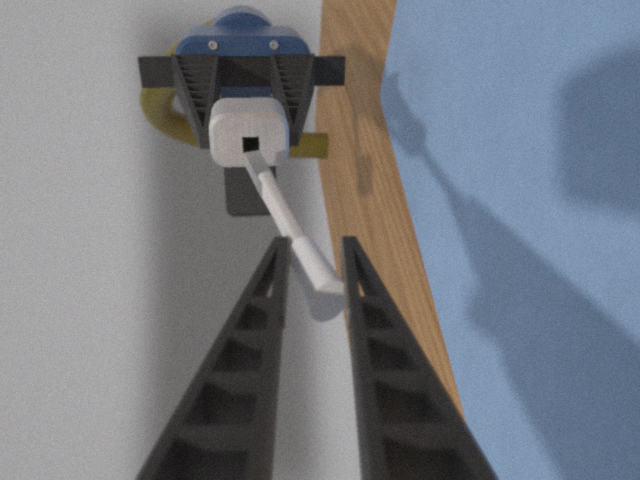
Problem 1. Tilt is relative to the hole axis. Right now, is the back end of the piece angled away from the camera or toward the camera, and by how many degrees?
Away from the camera, 13 degrees
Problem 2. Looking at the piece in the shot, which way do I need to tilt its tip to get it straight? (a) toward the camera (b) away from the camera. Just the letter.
b
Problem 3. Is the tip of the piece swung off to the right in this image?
No.
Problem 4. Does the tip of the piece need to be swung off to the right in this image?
Yes.
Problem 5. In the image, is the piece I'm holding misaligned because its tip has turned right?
No
